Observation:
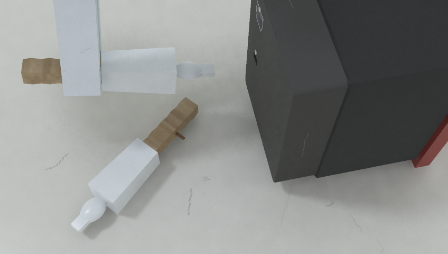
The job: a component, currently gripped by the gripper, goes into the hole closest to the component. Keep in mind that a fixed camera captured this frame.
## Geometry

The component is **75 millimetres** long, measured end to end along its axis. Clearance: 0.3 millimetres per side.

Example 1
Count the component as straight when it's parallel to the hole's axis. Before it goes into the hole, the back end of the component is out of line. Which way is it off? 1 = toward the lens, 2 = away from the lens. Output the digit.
1

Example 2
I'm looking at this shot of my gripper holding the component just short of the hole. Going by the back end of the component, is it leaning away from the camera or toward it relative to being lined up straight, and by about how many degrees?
Toward the camera, 3°

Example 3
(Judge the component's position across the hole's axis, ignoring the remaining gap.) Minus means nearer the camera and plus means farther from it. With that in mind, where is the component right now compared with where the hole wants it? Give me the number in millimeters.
+4.7 mm

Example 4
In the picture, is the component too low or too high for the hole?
It's too low in the picture.

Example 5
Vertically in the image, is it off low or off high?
Low

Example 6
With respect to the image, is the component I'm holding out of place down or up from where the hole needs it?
down

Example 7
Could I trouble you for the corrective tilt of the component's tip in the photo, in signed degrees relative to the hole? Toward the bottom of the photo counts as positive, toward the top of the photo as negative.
-9°

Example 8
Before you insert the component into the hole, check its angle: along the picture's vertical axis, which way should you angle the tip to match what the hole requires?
Up
